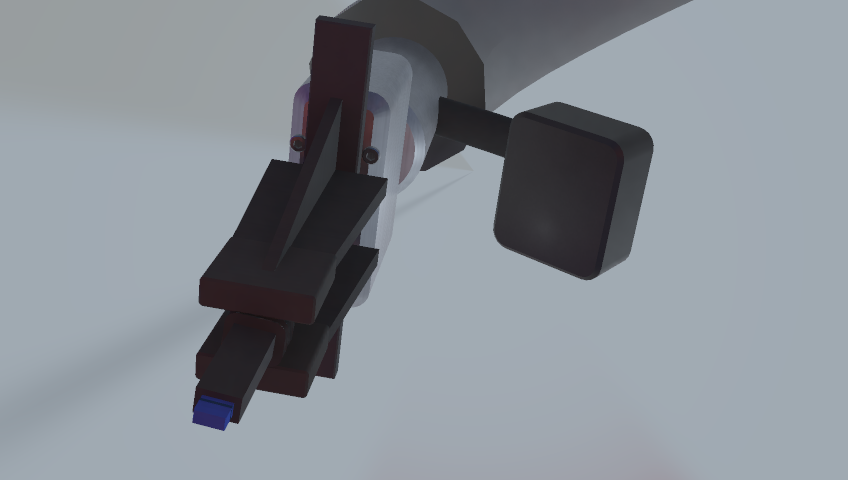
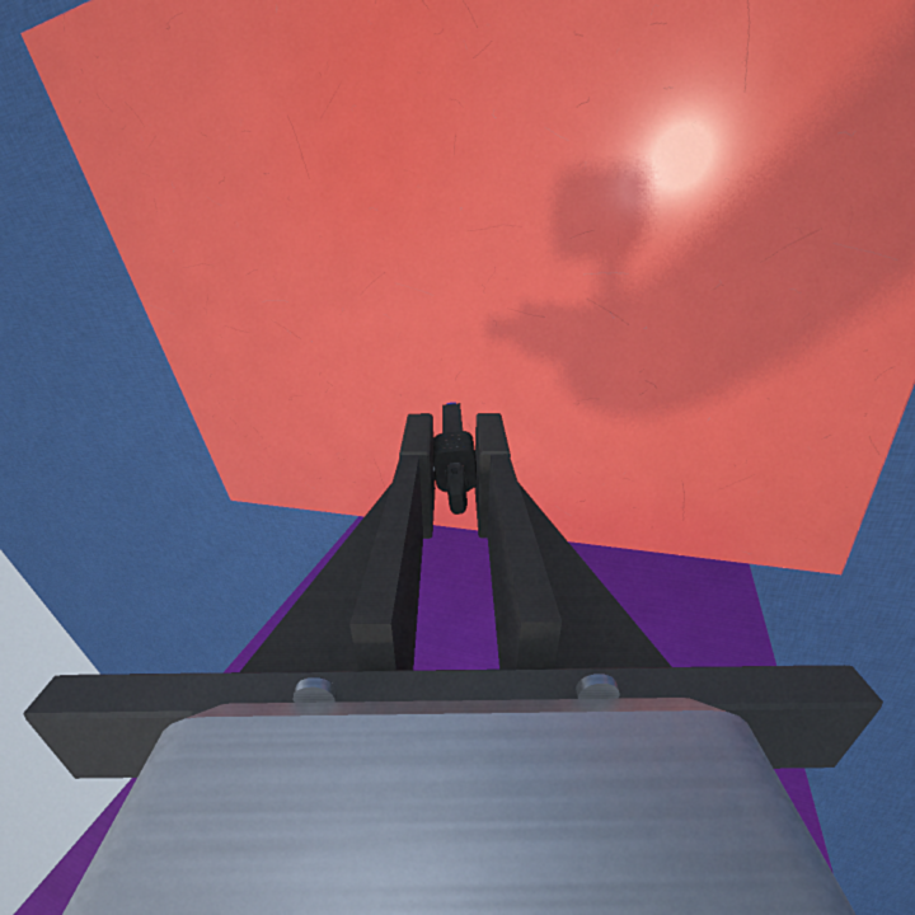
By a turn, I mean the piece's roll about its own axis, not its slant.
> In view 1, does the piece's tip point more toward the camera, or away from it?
Toward
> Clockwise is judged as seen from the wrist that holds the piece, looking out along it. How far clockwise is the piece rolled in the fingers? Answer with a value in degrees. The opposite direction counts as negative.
-5
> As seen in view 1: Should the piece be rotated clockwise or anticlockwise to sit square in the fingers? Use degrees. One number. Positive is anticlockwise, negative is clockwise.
5
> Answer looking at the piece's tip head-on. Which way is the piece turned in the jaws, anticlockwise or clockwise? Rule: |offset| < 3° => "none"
Clockwise
